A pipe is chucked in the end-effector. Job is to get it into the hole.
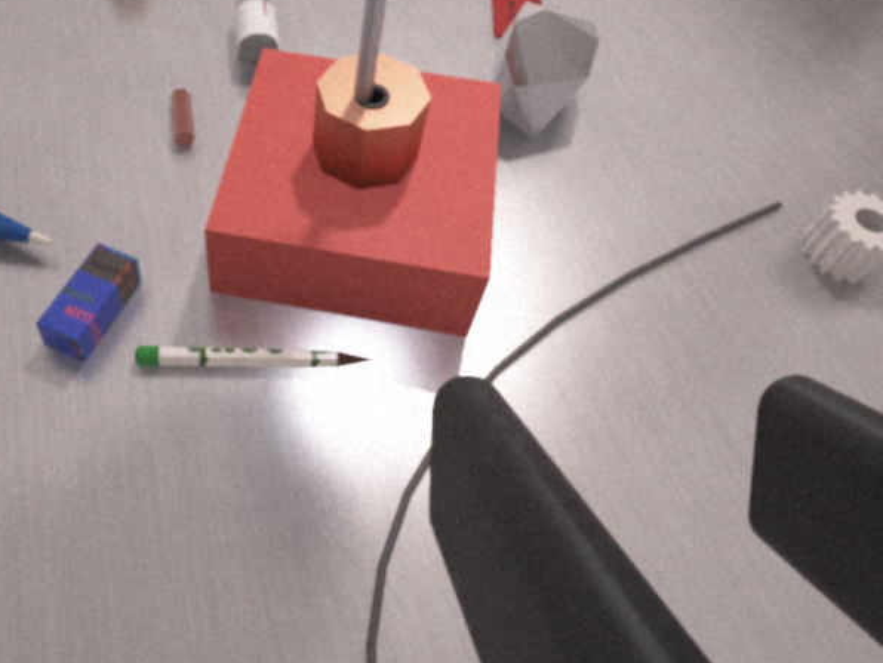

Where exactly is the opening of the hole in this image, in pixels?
(372, 94)

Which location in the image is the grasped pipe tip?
(362, 94)

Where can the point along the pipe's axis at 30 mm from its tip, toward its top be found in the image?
(372, 25)

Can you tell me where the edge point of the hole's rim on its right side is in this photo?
(383, 96)

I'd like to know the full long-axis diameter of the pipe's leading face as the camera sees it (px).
19 px

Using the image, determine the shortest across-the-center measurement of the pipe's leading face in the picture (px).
13 px

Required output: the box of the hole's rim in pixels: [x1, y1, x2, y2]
[361, 87, 383, 102]

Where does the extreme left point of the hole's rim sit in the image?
(361, 93)

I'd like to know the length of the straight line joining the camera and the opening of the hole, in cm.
30.1 cm

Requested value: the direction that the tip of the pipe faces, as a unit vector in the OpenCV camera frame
[-0.03, 0.61, 0.79]

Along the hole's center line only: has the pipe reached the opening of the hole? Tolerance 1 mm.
Yes

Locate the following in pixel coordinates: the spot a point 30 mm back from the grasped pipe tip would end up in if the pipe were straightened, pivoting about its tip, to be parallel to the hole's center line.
(372, 25)

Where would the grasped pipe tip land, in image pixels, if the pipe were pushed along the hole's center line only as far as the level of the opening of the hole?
(362, 95)

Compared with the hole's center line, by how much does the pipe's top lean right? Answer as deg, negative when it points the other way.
0.0
